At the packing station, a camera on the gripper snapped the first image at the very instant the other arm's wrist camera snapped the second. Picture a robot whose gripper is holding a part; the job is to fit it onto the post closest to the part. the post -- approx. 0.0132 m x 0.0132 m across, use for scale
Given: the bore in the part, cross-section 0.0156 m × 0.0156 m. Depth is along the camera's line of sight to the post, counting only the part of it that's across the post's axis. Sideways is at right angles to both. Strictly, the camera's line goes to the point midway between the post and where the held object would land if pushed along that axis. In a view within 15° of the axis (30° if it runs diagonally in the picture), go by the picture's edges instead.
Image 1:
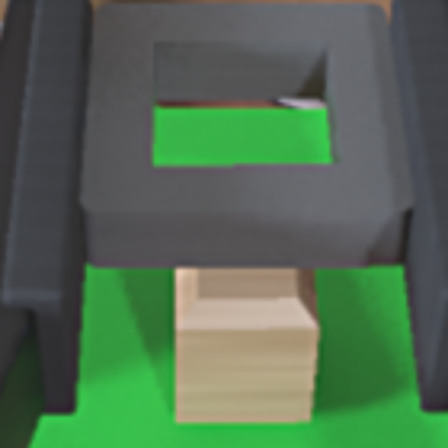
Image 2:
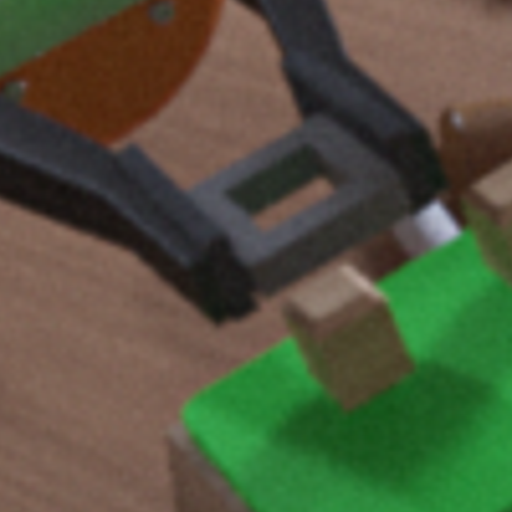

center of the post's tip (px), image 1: [246, 261]
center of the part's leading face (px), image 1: [242, 159]
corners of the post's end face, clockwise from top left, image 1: [197, 226], [292, 226], [297, 298], [197, 298]
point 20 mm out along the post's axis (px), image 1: [252, 104]
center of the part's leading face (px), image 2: [301, 222]
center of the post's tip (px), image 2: [328, 293]
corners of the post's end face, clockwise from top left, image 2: [290, 296], [339, 267], [366, 291], [316, 321]
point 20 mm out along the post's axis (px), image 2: [285, 193]
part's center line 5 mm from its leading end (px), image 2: [290, 196]
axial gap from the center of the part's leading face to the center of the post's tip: 13.8 mm
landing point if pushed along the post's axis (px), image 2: [331, 290]
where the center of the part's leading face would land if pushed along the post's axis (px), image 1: [238, 264]
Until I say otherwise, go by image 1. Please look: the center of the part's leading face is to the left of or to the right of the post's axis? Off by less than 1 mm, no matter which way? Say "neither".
neither
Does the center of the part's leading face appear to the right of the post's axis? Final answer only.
no
